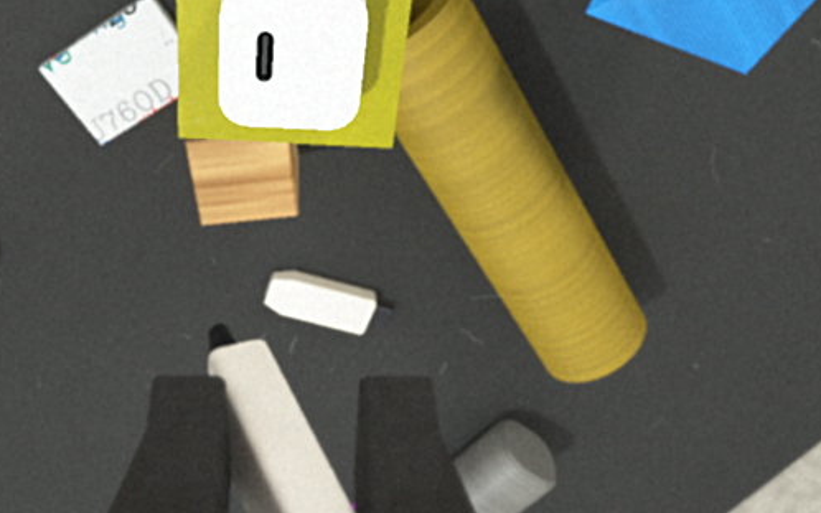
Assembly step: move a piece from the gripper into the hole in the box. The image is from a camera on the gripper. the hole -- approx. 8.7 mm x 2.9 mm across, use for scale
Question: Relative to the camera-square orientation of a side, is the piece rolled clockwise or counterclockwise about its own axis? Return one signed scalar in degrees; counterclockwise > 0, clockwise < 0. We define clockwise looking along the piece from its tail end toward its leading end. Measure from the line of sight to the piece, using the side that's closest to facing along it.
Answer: -17
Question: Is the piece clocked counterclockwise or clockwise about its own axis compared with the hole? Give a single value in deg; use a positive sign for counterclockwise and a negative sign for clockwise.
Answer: +3
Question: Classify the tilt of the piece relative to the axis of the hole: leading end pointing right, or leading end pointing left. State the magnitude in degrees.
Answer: Left, 20 degrees
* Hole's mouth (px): (264, 57)
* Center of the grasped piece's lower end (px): (218, 349)
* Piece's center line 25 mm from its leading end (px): (290, 500)
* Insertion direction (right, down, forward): [0.02, -0.71, 0.71]
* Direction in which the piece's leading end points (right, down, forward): [-0.33, -0.69, 0.64]
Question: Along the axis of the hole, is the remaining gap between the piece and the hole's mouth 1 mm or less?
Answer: No
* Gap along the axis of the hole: 76.7 mm
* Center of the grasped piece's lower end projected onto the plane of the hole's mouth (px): (241, 54)
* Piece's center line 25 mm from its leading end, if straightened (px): (207, 503)
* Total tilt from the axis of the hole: 20 degrees
